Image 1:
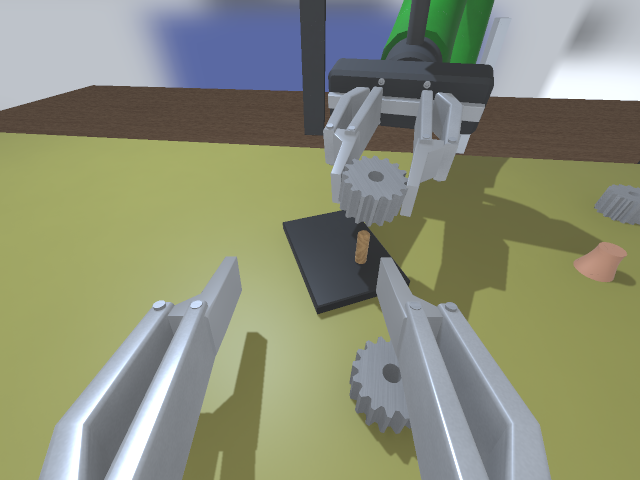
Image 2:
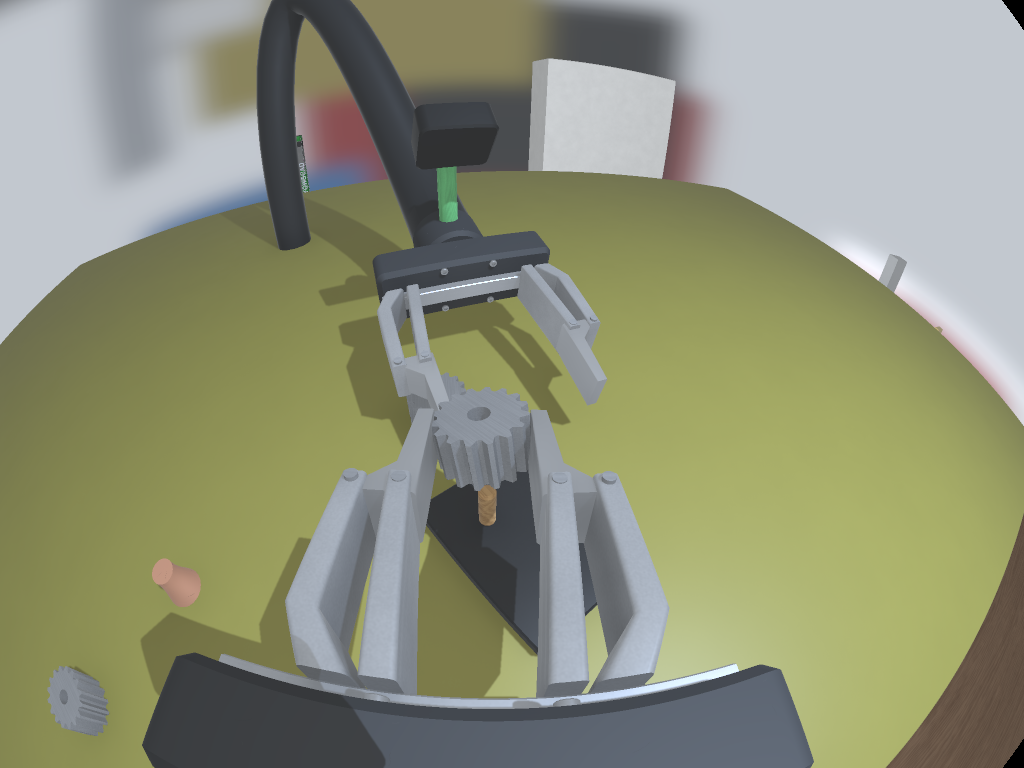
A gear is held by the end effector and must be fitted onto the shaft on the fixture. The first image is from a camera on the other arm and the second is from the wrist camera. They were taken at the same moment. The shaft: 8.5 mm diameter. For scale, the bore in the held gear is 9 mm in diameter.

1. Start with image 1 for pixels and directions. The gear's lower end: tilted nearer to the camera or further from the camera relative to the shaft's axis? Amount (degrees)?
12° further
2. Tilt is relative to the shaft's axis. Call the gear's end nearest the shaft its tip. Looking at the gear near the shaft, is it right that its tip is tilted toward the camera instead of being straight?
No
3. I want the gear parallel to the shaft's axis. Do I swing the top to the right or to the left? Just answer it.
Left
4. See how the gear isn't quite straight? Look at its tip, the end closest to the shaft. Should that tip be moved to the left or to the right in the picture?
Right
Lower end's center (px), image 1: [368, 203]
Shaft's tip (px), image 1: [364, 232]
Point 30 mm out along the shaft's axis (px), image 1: [369, 194]
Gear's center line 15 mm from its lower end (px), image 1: [373, 185]
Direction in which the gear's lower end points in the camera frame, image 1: [-0.05, 0.59, 0.80]
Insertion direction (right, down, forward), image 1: [0.00, 0.76, 0.65]
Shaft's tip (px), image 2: [487, 490]
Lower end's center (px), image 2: [486, 457]
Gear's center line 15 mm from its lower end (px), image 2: [481, 427]
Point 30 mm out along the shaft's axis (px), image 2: [486, 449]
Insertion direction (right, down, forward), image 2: [-0.02, 0.74, 0.67]
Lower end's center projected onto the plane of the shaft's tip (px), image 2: [486, 489]
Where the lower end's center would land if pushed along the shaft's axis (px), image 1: [364, 233]
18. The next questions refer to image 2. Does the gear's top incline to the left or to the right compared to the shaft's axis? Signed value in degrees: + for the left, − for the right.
7
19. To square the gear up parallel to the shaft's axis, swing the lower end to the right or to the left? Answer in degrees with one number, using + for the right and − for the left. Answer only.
-7
